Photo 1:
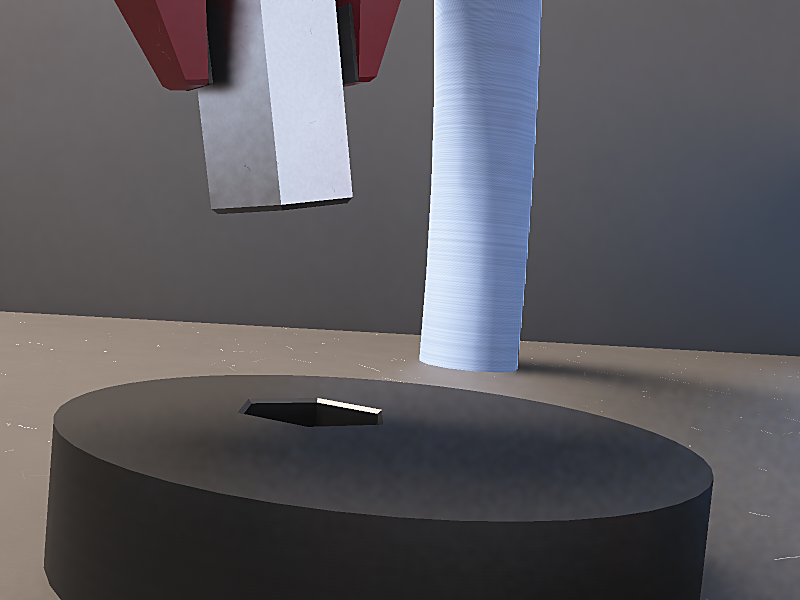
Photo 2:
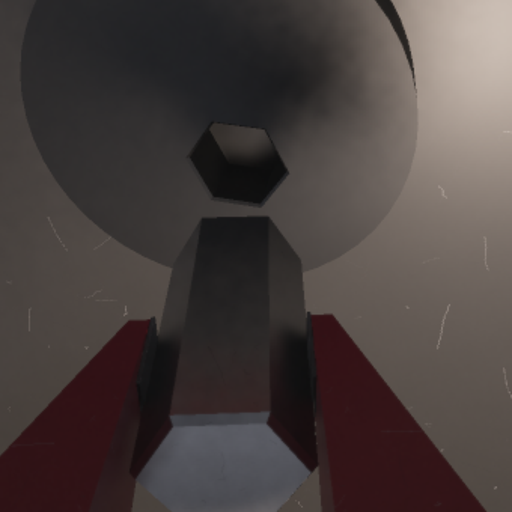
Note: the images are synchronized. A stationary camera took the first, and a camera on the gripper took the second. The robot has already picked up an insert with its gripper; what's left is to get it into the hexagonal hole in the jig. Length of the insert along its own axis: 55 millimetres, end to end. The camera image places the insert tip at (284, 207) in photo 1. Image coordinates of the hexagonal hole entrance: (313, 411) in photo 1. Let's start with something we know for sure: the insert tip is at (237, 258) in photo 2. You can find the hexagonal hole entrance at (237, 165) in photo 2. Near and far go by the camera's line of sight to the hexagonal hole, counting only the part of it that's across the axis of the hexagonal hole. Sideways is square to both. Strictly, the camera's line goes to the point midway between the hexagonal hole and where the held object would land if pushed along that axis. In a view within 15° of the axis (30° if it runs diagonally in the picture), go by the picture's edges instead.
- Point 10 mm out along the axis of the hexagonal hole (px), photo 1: (316, 367)
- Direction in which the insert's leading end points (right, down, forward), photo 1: [0.08, 0.98, 0.16]
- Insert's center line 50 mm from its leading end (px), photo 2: (225, 445)
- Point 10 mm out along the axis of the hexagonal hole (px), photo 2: (229, 181)
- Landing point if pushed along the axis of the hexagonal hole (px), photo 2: (270, 168)
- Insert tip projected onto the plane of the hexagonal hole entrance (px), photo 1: (267, 412)
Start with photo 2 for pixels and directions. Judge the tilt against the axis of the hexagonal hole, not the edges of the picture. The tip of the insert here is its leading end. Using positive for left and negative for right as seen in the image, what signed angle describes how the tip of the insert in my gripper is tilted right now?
11°
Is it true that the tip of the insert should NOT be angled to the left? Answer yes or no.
yes
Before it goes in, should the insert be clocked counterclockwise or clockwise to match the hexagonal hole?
clockwise
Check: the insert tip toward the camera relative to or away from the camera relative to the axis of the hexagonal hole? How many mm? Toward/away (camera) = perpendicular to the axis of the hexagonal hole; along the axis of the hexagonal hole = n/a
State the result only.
Toward, 4.1 mm
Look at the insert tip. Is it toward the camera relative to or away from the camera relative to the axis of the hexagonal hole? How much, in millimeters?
Toward, 4.1 mm
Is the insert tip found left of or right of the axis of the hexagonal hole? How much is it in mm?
Right, 10.9 mm
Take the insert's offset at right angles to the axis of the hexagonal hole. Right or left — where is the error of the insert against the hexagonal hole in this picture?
Right
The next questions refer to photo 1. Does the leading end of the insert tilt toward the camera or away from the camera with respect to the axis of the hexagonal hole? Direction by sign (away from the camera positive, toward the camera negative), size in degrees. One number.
5
